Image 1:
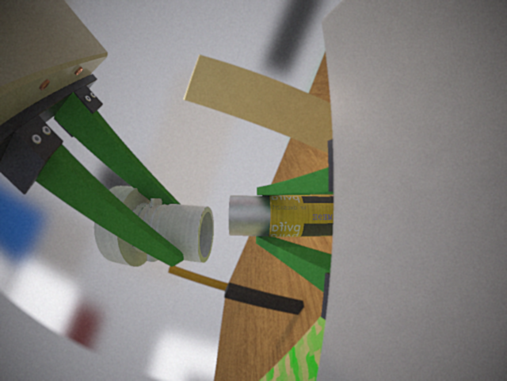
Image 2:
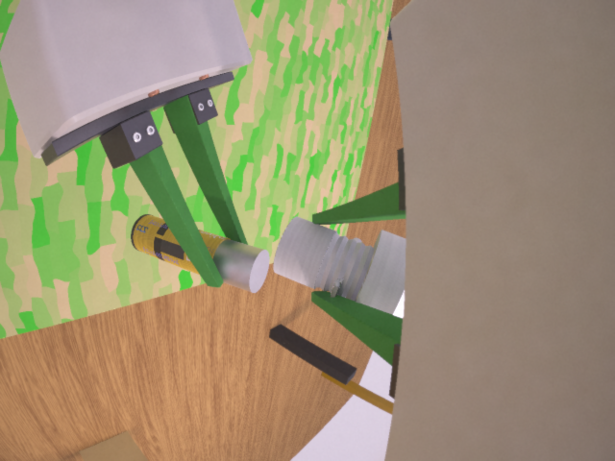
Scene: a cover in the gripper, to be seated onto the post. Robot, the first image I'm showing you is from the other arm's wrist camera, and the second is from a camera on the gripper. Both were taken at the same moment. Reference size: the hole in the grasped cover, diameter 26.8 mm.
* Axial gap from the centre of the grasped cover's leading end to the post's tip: 1.24 cm
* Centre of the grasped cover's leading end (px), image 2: (286, 244)
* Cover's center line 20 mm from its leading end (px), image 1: (175, 231)
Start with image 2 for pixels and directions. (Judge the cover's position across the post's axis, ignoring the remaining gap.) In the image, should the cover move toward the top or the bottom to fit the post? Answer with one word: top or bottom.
bottom
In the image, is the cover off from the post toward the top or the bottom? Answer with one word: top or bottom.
top
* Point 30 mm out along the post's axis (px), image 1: (184, 214)
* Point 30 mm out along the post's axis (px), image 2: (309, 286)
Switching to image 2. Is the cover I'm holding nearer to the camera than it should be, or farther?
It's nearer than it should be.
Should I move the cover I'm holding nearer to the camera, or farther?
I should move it farther.
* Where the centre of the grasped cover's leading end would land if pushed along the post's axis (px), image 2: (266, 239)
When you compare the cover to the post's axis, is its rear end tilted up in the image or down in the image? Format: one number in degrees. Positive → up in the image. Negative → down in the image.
-6
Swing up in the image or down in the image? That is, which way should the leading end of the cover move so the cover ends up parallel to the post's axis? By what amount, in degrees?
6° down
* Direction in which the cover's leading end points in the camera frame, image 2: [-0.92, -0.35, 0.19]
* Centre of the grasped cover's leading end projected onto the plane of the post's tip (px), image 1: (227, 235)
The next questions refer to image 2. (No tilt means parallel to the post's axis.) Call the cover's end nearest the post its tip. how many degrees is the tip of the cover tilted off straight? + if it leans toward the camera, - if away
+4°
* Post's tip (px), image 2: (259, 271)
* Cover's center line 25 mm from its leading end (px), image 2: (329, 261)
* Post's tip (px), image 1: (230, 215)
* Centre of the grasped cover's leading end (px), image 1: (206, 234)
